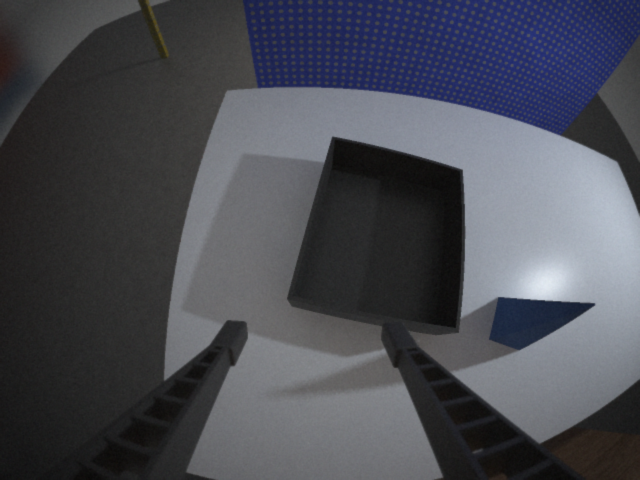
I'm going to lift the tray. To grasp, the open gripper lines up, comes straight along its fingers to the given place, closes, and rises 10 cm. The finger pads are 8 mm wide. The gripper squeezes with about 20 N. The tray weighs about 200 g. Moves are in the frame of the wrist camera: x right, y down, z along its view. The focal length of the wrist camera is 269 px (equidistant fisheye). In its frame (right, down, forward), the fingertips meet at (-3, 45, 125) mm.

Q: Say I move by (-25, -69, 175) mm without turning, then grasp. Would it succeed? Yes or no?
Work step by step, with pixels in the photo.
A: Open fingertips: (266, 218) and (324, 218)
Their height above the table: 10 mm
Way in: clear.
The fingers overlap it by 50 mm from their tips.
Width at the pads: 7 mm
Once gripped, the pads press on it head-on.
Weight: about 200 g
Center of mass: (384, 236)
The pads can hold that.
Answer: Yes
